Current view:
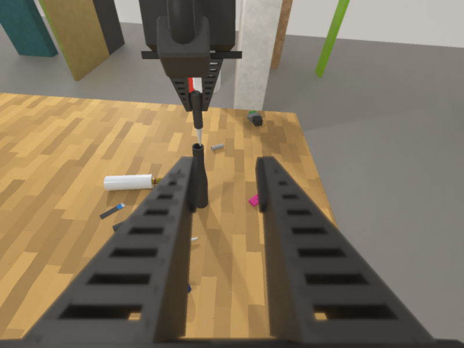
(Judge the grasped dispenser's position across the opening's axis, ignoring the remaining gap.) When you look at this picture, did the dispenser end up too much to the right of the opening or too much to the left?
right
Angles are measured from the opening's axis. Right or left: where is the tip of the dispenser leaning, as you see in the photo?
right
